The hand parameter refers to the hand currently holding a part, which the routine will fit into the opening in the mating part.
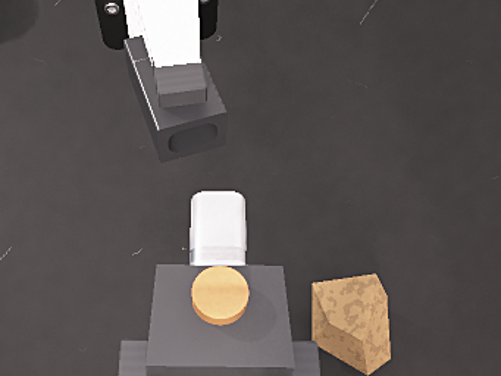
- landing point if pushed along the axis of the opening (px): (192, 138)
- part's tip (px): (218, 200)

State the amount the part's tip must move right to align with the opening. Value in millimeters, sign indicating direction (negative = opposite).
0.1
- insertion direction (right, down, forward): [-0.32, -0.84, 0.44]
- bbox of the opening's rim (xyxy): [168, 123, 217, 152]
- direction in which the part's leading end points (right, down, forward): [0.02, -0.88, 0.47]
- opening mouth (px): (193, 138)

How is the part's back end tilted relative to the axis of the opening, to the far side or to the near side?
near side

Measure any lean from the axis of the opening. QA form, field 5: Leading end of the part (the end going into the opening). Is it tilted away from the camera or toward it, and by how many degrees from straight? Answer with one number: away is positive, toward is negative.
5.3°
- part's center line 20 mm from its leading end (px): (218, 276)
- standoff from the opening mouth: 19.4 mm
